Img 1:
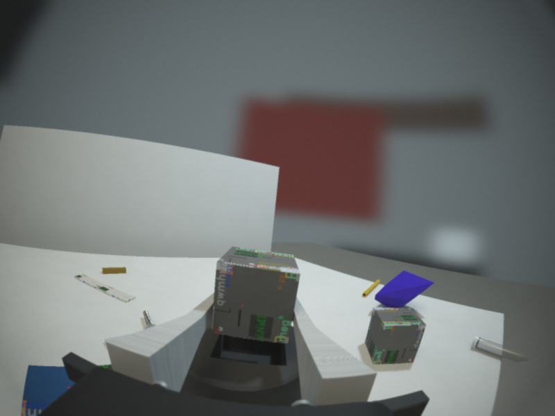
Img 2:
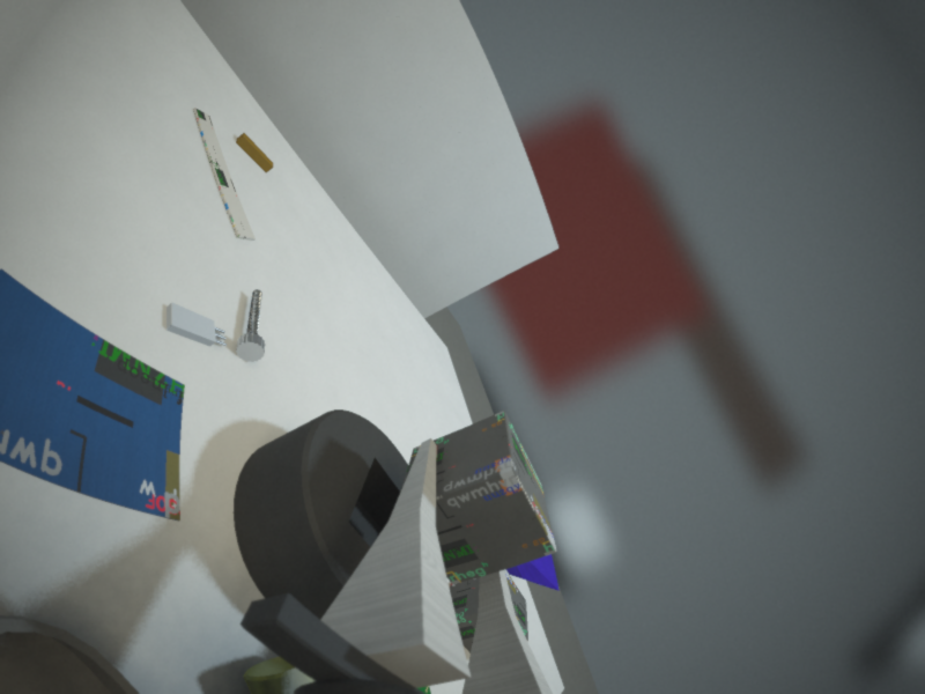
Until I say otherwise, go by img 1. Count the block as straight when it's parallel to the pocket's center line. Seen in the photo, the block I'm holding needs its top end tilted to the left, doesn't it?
Yes

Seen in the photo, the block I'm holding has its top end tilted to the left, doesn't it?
No

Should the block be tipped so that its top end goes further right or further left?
left

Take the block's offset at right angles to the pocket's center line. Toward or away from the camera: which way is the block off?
Toward the camera

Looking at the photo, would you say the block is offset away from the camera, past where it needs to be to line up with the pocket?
No

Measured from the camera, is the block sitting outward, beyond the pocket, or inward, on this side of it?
Inward
